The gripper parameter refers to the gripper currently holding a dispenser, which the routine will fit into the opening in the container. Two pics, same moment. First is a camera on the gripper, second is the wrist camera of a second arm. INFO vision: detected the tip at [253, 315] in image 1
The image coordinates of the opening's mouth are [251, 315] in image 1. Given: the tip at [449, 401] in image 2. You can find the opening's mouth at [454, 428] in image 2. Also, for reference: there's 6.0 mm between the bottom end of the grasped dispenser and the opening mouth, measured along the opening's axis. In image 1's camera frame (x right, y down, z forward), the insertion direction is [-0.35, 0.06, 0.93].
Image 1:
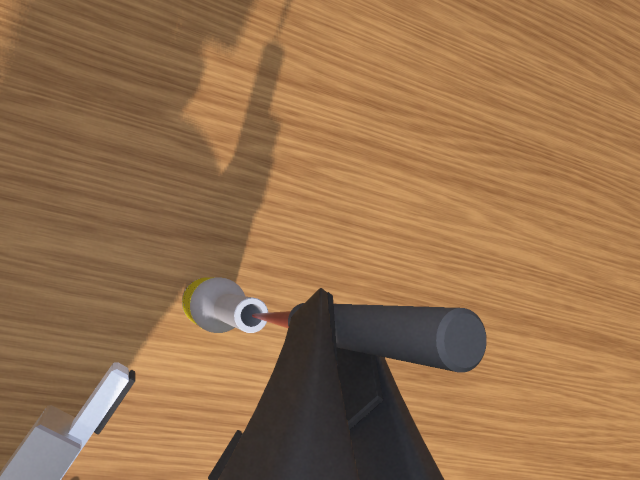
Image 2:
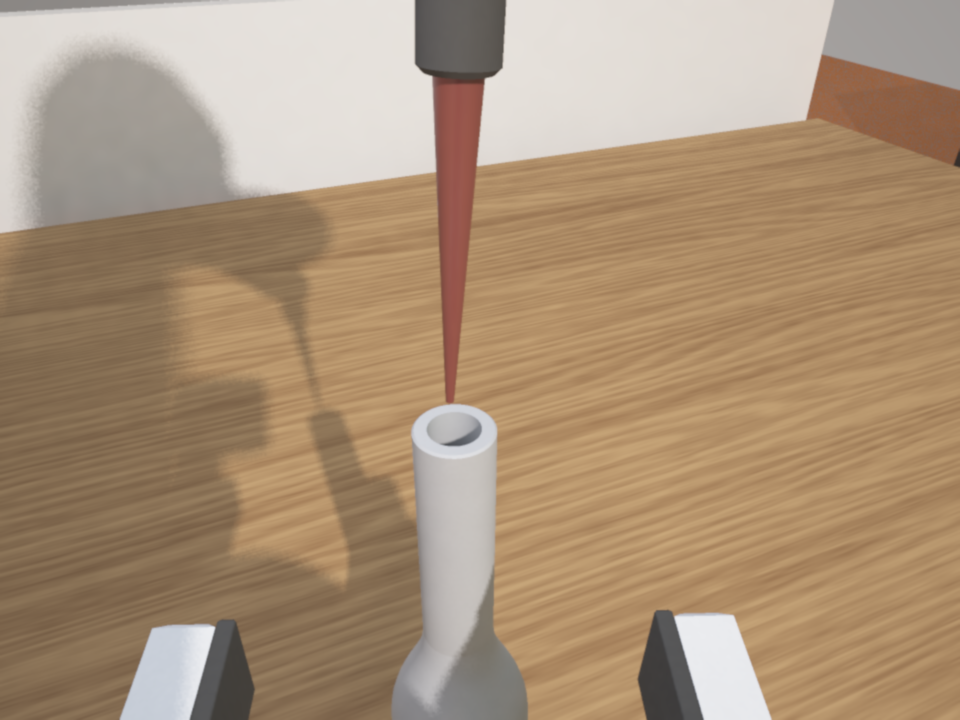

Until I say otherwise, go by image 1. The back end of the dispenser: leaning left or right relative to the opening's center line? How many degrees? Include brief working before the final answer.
Tip at [253, 315]
50 mm back along its center line: [300, 321]
If it were straight, that would be at [290, 326]
The difference has a component of 10.6 px right
At about 2.93 px/mm, that's 10.6 / 2.93 = 3.6 mm
Its back end leans asin(3.6 / 50) = 4° that way, so its tip points left
So: right, 4°
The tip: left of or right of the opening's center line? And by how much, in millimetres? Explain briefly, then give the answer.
Tip at [253, 315], opening at [251, 315]
Gap along the axis ≈ 6.0 mm
Pushed straight in, it lands at [250, 314]
Its miss has a component of 1.3 px left
Scale that way ≈ 2.3 px/mm
Offset = 1.3 / 2.3 = 0.6 mm
So: left, 0.6 mm
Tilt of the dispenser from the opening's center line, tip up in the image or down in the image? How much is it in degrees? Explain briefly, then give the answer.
Tip at [253, 315]
50 mm back along its center line: [300, 321]
If it were straight, that would be at [290, 326]
The difference has a component of 5.2 px up in the image
At about 3.11 px/mm, that's 5.2 / 3.11 = 1.7 mm
Its back end leans asin(1.7 / 50) = 2° that way, so its tip points down in the image
So: down, 2°
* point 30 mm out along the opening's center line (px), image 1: [270, 321]
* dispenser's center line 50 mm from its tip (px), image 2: [458, 94]
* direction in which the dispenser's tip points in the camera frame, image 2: [-0.04, 0.87, 0.49]
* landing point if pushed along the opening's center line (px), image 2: [450, 428]
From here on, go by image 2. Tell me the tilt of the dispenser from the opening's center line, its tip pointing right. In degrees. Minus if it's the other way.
-2
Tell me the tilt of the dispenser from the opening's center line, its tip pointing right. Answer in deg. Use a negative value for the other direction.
-2
